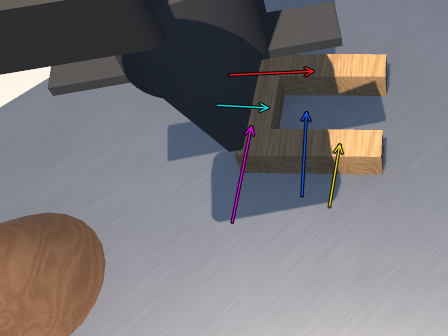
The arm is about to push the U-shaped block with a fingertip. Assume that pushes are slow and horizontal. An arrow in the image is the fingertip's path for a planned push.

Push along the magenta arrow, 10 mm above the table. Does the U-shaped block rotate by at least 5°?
Yes
